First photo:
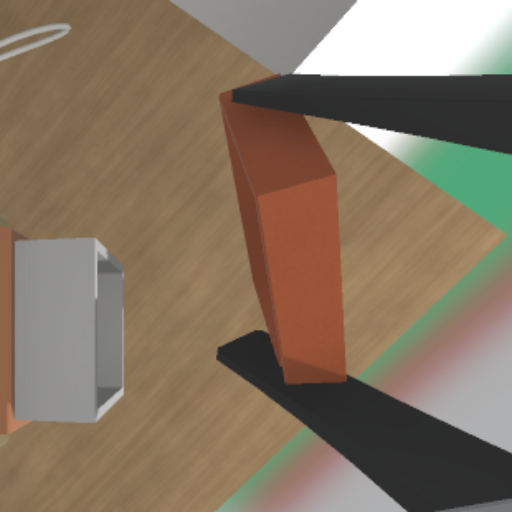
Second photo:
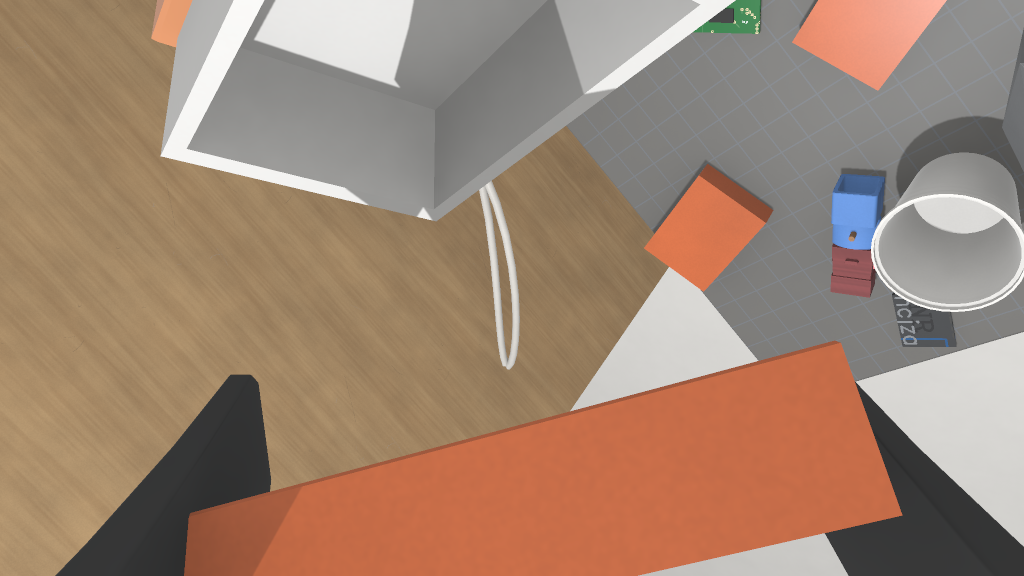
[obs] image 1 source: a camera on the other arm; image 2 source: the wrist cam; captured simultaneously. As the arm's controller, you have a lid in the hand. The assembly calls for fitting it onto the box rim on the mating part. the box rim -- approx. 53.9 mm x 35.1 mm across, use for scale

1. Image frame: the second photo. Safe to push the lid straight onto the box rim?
Not yet. Swing the lid's tail end 13 deg to the left and 4 deg toward the viewer, pivoting on its leading end. Turn it 43 deg anticlockwise, as seen from its tail end. Move the lid 11.6 mm to the left and 17.5 mm toward the viewer. Then guide it straight on.
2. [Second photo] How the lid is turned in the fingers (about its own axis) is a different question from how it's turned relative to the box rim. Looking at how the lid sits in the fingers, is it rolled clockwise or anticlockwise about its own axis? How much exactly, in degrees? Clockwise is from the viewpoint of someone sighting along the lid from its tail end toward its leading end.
14 deg anticlockwise
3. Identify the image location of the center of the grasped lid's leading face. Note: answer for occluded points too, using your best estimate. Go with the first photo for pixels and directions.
(253, 249)
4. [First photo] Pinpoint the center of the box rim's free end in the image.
(112, 330)
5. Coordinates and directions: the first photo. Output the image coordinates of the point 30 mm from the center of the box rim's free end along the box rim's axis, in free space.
(250, 330)
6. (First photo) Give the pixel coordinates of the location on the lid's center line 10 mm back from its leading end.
(300, 237)
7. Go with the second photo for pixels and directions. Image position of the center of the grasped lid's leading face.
(522, 439)
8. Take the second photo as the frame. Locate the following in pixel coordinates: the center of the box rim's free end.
(407, 86)
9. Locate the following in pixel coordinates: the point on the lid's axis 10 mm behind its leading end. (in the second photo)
(546, 535)
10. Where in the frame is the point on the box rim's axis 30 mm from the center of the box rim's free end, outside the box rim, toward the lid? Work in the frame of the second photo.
(399, 391)
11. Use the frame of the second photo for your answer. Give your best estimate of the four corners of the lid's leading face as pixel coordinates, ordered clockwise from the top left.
(153, 522), (839, 338), (781, 380), (349, 494)
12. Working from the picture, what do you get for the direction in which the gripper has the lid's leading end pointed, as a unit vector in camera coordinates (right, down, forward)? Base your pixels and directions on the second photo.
[-0.24, -0.94, 0.24]
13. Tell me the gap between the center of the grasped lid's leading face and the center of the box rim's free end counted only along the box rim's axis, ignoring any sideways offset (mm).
31.6
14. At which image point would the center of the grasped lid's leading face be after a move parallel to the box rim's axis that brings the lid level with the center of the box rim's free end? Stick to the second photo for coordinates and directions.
(516, 171)
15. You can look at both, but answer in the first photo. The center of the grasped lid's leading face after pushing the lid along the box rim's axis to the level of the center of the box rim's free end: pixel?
(116, 253)
